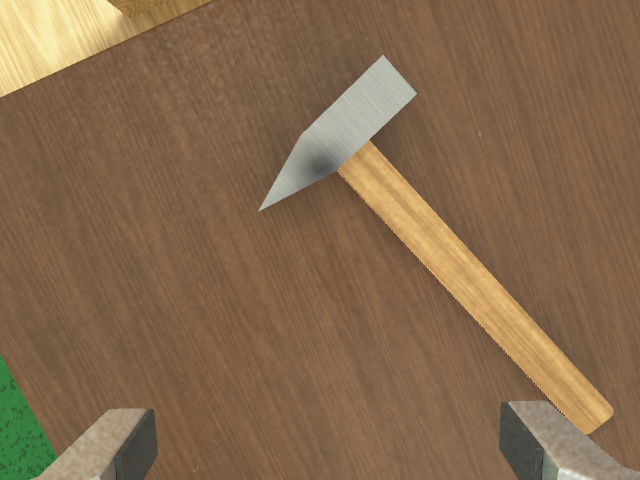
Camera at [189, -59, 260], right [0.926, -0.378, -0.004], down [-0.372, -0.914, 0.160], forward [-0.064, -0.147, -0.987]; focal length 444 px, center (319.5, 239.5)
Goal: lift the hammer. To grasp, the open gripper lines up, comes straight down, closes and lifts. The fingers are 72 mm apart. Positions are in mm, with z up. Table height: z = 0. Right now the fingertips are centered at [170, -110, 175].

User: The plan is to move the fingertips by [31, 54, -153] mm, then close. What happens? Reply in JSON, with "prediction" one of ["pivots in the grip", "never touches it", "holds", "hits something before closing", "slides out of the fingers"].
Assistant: {"prediction": "holds"}
